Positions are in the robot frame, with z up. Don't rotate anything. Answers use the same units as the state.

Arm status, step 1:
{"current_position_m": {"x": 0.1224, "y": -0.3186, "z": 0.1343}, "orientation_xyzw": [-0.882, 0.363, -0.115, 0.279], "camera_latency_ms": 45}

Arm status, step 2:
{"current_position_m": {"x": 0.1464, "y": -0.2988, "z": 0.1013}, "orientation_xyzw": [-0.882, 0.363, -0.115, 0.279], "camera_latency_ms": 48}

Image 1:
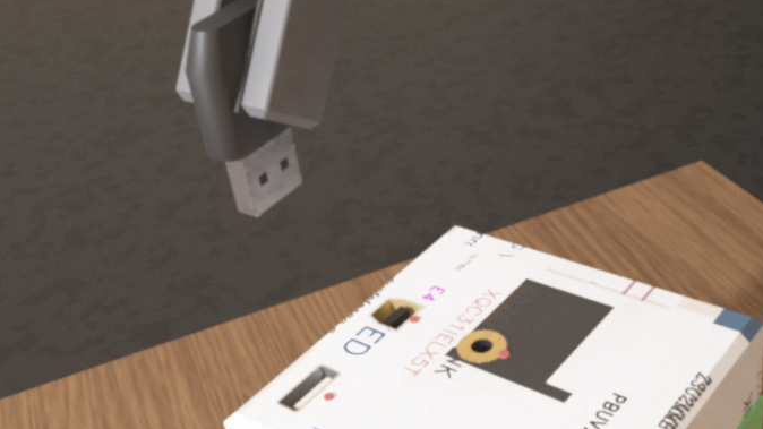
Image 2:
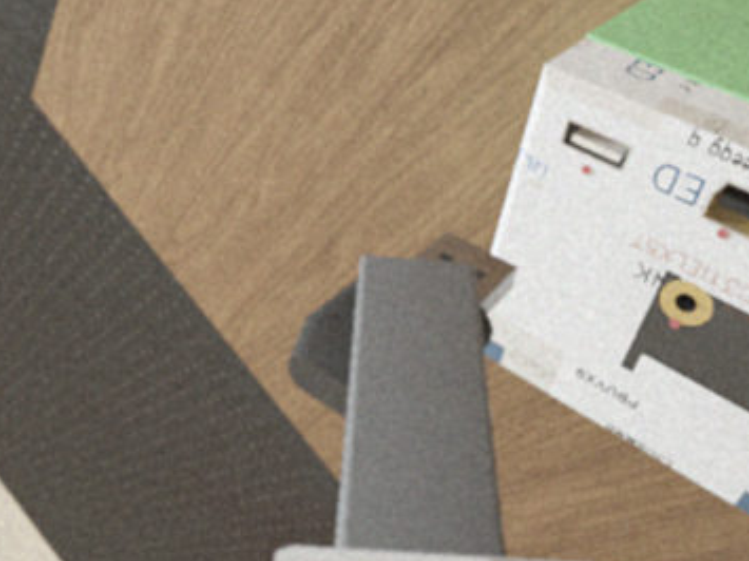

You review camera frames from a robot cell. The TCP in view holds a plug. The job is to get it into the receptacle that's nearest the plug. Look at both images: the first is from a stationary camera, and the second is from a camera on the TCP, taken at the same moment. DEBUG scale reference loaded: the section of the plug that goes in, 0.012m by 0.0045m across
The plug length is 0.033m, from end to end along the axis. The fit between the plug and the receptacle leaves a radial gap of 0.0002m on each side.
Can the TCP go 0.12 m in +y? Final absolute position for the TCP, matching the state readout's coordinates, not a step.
{"x": 0.1464, "y": -0.1788, "z": 0.1013}
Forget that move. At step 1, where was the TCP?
{"x": 0.1224, "y": -0.3186, "z": 0.1343}
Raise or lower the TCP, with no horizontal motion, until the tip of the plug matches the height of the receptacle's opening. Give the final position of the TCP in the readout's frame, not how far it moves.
{"x": 0.1464, "y": -0.2988, "z": 0.0585}
